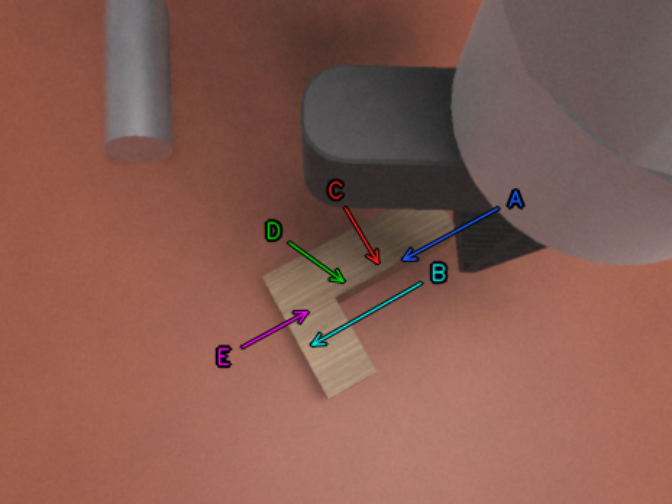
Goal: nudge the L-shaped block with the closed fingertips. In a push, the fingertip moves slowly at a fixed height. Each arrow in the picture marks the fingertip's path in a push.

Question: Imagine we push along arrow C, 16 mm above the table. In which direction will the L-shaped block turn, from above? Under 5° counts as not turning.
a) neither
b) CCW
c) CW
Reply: c
